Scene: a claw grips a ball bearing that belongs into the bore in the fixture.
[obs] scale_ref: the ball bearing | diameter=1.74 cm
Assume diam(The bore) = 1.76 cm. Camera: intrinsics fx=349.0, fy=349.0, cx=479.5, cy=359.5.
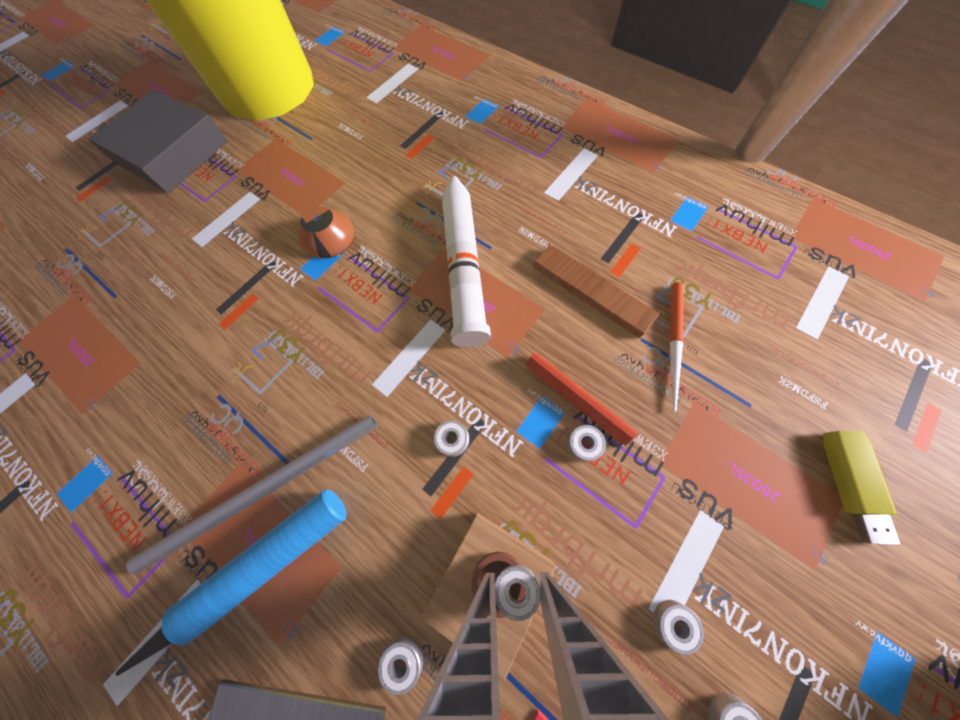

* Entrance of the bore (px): [499, 585]
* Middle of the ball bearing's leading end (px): [517, 590]
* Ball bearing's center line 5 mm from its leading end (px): [517, 592]
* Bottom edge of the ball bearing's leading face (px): [518, 617]
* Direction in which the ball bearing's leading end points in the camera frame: [0.12, 0.44, 0.89]
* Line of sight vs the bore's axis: 13°
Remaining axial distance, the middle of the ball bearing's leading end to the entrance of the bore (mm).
Unclear when looking along the axis: probably 0 to 7 mm. A look from the side would settle it.
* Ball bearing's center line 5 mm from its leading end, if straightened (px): [518, 593]
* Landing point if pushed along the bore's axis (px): [517, 587]
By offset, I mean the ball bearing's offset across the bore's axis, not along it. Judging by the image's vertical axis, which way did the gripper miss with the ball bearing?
Down
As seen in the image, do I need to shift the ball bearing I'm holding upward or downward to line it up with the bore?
upward
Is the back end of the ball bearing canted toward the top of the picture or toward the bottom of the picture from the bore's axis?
Up
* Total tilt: 8°
